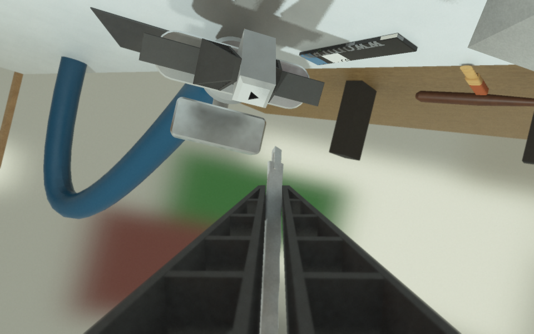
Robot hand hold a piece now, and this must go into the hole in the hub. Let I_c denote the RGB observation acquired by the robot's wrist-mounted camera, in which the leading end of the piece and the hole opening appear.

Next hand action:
Swing the piece's back end 8° closer to the camera, pivoting on its tip. Shift the piece 10 mm left. Then slide it straight in.
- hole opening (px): (252, 96)
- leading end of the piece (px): (276, 148)
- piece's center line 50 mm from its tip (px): (269, 289)
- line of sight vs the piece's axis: 58°
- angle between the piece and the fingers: 47°
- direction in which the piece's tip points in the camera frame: [0.05, -0.87, 0.48]
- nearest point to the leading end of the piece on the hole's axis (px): (249, 147)
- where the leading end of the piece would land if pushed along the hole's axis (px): (276, 97)
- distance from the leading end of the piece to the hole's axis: 10 mm
